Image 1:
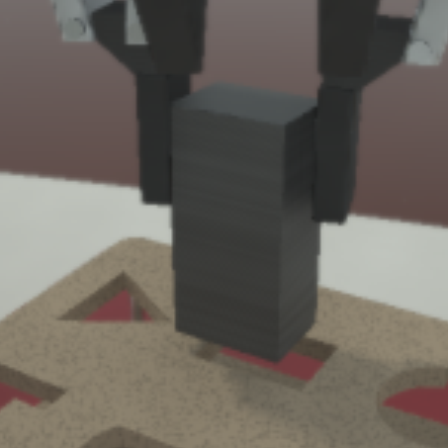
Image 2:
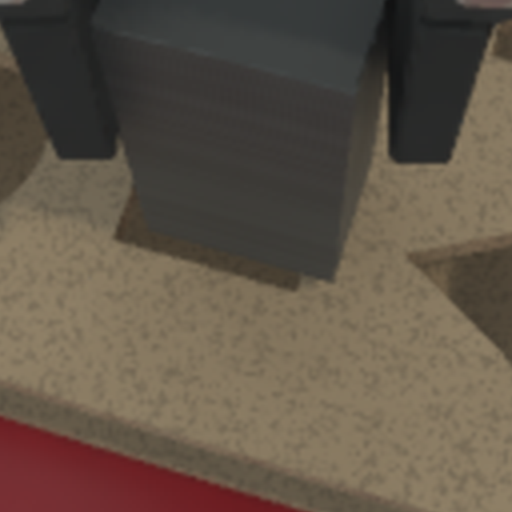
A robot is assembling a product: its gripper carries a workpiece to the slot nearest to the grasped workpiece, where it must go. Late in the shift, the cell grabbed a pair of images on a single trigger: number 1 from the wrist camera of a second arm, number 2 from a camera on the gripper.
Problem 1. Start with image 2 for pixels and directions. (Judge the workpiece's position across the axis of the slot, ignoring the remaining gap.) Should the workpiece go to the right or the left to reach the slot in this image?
The left
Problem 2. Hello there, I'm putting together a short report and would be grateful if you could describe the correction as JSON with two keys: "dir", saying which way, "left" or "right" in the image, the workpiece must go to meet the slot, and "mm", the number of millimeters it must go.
{"dir": "left", "mm": 5.6}
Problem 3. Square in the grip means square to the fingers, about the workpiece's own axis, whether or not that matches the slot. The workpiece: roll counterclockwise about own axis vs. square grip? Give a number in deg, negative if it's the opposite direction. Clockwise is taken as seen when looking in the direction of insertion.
-16
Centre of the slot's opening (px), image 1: [267, 351]
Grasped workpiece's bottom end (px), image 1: [246, 328]
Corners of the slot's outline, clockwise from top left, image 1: [193, 356], [237, 316], [339, 346], [300, 391]
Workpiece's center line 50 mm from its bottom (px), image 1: [247, 141]
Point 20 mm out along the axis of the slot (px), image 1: [268, 282]
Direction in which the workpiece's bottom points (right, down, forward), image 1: [-0.03, 0.86, 0.51]
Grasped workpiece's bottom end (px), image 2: [261, 195]
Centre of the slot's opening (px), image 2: [225, 202]
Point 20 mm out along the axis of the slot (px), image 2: [218, 147]
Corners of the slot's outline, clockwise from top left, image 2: [158, 118], [338, 167], [296, 293], [111, 239]
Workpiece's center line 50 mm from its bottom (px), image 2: [252, 22]
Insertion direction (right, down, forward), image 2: [-0.01, 0.18, 0.98]
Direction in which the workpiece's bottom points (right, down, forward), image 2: [-0.01, 0.18, 0.98]
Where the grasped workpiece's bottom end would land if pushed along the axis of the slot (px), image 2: [262, 209]
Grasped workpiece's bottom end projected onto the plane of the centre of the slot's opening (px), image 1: [246, 346]
